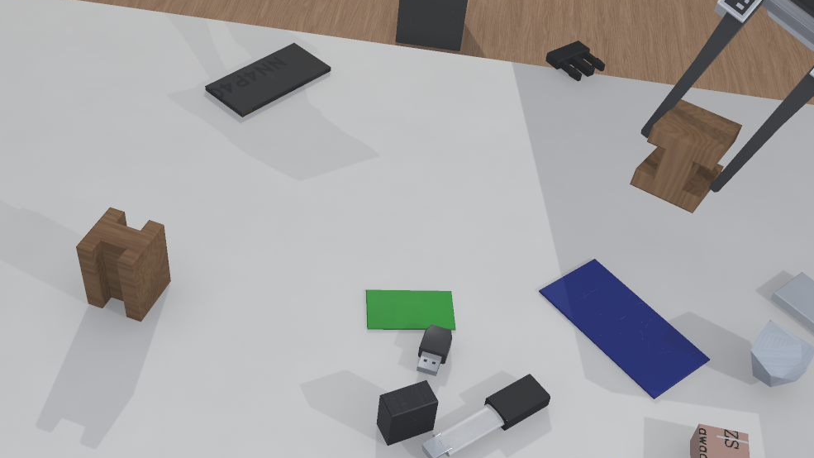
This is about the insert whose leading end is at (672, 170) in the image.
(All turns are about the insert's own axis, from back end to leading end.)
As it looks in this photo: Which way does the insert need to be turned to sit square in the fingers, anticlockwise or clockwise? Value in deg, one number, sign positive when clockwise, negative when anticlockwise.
16
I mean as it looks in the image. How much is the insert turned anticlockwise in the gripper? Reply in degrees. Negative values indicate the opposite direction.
16
